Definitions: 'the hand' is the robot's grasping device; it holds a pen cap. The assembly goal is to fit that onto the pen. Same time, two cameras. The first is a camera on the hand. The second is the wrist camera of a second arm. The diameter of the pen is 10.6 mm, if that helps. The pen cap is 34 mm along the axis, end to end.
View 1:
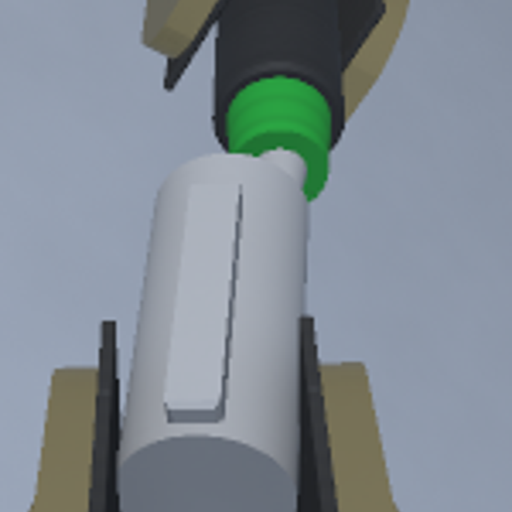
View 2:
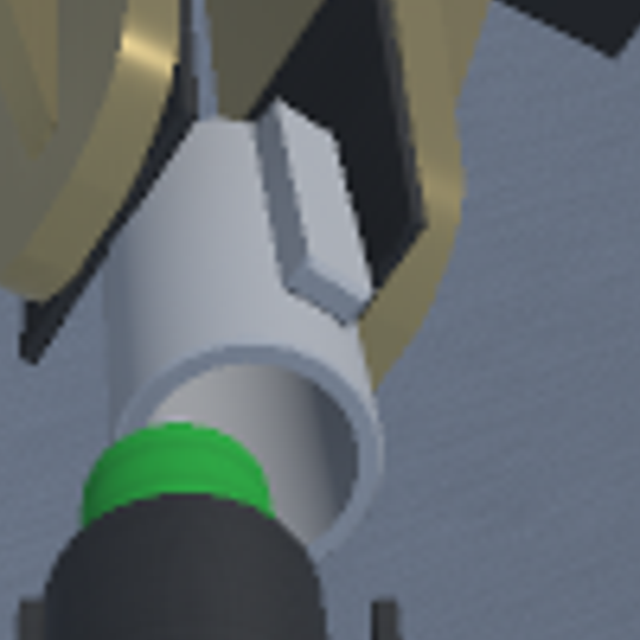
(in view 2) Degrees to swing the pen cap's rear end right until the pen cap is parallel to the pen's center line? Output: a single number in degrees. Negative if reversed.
1

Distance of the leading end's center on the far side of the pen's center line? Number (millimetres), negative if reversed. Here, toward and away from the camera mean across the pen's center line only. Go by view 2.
2.4

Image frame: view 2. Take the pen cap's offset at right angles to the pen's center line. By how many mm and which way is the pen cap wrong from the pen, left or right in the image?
3.9 mm right

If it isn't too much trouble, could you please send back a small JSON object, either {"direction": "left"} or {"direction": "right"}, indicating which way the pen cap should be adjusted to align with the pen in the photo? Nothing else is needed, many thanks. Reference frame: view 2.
{"direction": "left"}

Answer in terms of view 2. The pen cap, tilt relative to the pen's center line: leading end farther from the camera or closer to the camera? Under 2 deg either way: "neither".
Closer
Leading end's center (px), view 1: [231, 210]
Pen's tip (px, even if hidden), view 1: [280, 207]
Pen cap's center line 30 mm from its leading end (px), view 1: [208, 454]
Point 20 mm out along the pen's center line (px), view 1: [282, 344]
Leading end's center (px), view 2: [248, 464]
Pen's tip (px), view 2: [171, 441]
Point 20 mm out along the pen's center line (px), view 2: [159, 261]
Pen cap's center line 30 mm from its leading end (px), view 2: [218, 253]
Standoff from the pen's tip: 0.9 mm
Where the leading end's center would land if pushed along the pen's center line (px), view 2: [249, 473]
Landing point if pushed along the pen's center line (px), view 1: [231, 205]
